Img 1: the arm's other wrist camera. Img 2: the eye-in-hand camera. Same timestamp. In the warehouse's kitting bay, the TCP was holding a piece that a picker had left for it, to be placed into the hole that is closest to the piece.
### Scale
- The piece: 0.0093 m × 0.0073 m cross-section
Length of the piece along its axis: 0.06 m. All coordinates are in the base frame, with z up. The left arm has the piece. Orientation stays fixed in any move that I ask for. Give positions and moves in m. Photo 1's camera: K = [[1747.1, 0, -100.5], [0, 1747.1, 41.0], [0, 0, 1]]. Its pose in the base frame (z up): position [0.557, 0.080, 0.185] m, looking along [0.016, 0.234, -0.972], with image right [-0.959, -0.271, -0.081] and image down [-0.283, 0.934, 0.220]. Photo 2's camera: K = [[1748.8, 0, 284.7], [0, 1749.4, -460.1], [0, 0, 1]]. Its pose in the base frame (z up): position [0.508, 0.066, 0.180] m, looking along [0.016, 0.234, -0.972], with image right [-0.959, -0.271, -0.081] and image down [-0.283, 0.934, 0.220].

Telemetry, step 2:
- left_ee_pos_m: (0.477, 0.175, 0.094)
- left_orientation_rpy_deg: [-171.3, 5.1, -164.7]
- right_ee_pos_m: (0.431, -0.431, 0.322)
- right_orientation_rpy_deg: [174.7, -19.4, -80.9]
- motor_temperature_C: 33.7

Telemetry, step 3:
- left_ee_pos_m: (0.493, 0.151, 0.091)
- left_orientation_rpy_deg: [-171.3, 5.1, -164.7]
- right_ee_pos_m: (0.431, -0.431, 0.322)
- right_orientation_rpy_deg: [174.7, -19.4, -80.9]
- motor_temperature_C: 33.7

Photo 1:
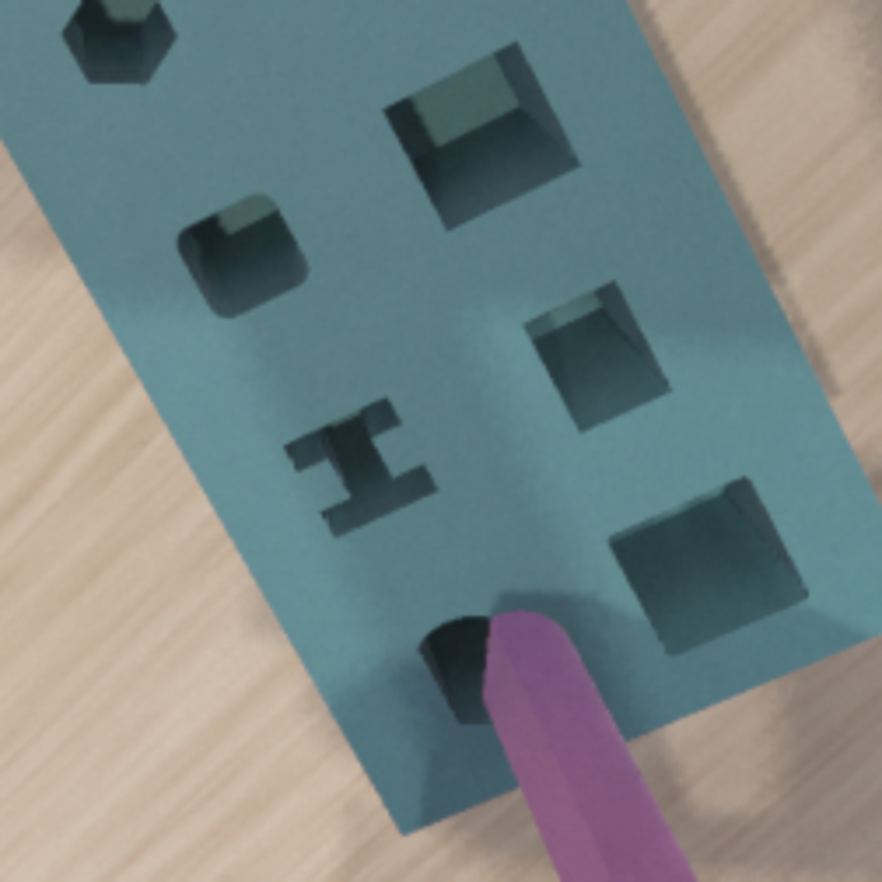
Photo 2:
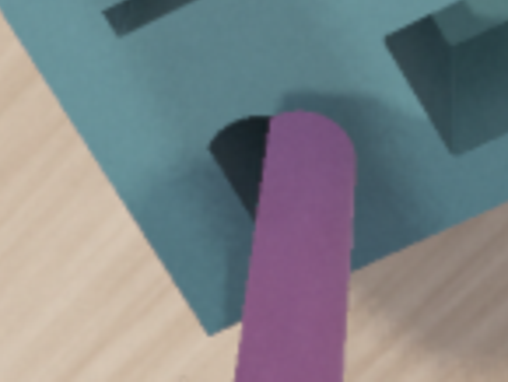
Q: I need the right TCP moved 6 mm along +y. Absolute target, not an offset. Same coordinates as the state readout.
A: (0.431, -0.425, 0.322)
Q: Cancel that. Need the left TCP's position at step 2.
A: (0.477, 0.175, 0.094)
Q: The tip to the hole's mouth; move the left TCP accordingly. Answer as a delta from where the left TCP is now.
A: (0.003, 0.003, -0.001)
